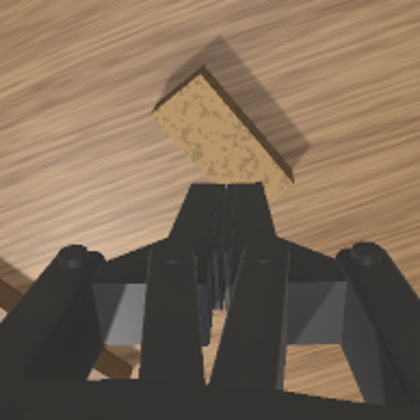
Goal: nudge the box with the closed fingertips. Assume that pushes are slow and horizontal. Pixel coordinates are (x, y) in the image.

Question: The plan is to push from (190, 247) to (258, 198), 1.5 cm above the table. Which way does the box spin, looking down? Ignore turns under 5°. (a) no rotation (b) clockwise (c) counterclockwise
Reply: c
